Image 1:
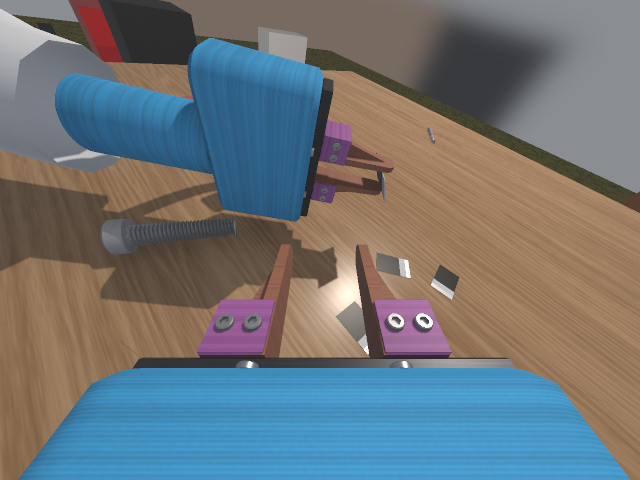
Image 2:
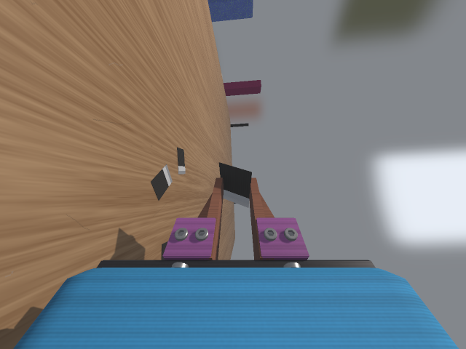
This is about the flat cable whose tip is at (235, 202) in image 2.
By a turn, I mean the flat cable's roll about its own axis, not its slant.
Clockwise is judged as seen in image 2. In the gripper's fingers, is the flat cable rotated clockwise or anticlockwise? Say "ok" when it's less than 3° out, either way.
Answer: Clockwise

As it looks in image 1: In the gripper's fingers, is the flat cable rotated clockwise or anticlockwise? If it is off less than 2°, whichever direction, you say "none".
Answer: Anticlockwise

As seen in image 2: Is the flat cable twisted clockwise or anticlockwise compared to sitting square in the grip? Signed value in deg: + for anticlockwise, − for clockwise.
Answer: -25
